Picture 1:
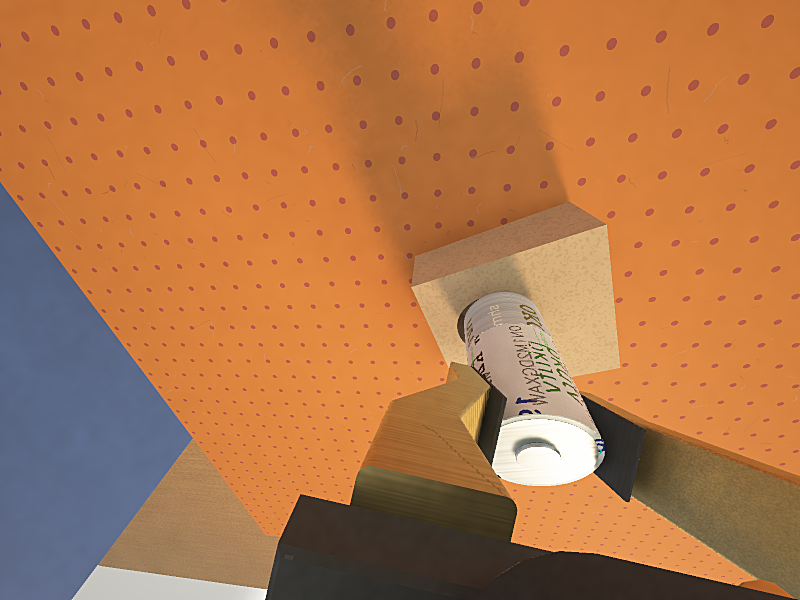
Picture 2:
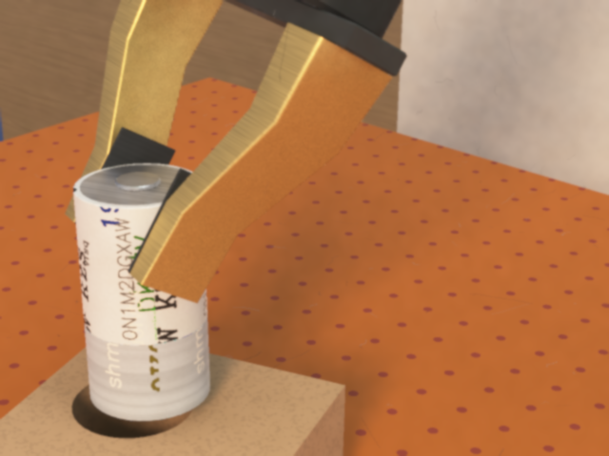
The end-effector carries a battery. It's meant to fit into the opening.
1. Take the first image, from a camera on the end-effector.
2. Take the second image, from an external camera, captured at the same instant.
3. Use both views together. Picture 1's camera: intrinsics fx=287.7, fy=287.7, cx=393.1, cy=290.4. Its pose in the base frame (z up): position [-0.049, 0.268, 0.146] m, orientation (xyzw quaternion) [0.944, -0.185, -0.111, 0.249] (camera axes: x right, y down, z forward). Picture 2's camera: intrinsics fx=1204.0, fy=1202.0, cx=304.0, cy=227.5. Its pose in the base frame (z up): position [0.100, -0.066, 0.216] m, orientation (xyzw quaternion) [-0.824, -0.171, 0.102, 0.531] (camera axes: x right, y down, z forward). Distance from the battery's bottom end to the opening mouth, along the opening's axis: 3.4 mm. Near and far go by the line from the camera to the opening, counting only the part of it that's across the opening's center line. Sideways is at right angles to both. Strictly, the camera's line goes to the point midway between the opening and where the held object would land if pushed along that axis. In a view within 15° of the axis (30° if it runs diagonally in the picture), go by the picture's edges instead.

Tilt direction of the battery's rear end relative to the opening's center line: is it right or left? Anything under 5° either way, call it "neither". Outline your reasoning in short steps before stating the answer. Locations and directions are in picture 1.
Tip at [501, 322]
50 mm back along its center line: [527, 419]
If it were straight, that would be at [533, 421]
The difference has a component of 5.4 px left
At about 3.46 px/mm, that's 5.4 / 3.46 = 1.6 mm
Its rear end leans asin(1.6 / 50) = 2° that way, so its tip points right
Answer: neither
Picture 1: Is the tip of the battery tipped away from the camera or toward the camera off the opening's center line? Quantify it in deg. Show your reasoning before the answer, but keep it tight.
If it were straight, the battery would be seen about 39° from end-on
It's seen about 37° from end-on
Its rear end leans 39 - 37 = 2° toward the camera, so its tip points away from the camera
Answer: away, 2°
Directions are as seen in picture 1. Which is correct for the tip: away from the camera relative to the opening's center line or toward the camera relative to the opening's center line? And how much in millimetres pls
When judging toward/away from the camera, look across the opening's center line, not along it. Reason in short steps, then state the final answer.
Picture 1: tip at [501, 322], opening at [493, 325]
Picture 2: tip at [150, 390], opening at [133, 403]
Let g be the gap along the axis, d the offset away from picture 1's camera, and s the offset to the right in picture 1
s ≈ 3.6 mm
In picture 1 it looks -0.5 mm out along the axis: 0.63 g + 0.78 d - 0.02 s = -0.5
In picture 2 it looks 3.3 mm out along the axis: 0.84 g - 0.45 d - 0.29 s = 3.3
Solving: g = 3.4 mm, d = -3.3 mm
Answer: toward, 3.3 mm
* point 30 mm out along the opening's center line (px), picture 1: [507, 373]
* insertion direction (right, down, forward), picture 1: [0.12, -0.51, 0.85]
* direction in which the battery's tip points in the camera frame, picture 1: [0.16, -0.50, 0.85]
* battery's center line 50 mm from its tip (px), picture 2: [140, 223]
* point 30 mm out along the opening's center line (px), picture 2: [128, 308]
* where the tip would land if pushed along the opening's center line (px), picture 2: [150, 400]
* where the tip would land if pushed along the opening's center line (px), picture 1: [499, 318]
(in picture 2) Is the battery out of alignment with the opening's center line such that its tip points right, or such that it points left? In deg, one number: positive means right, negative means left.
1
